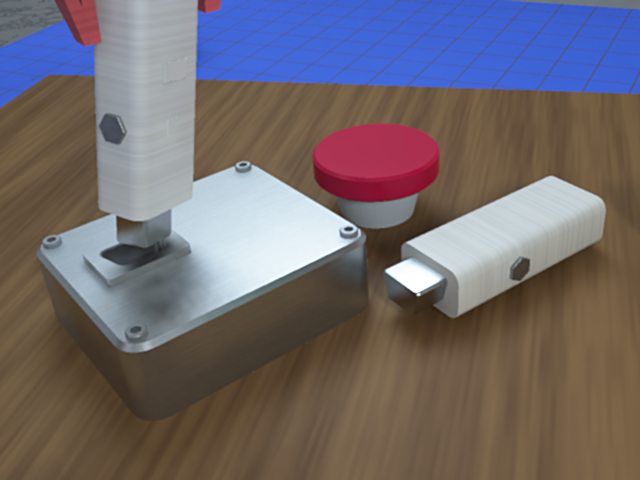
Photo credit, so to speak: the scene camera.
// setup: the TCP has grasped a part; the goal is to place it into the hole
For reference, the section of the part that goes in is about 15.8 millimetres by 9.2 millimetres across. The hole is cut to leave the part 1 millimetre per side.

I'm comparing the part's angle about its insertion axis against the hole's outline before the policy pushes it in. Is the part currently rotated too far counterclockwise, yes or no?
Yes.

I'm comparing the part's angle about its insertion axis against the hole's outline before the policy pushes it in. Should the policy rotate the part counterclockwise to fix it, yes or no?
No.

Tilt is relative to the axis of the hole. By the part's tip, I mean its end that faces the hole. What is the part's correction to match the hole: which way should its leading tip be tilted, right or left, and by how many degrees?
Right, 11 degrees

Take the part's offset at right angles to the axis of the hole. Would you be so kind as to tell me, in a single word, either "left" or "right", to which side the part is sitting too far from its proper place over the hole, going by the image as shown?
right

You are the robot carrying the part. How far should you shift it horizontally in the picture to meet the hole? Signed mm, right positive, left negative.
-3.6 mm

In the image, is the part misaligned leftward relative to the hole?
No

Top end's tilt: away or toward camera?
away
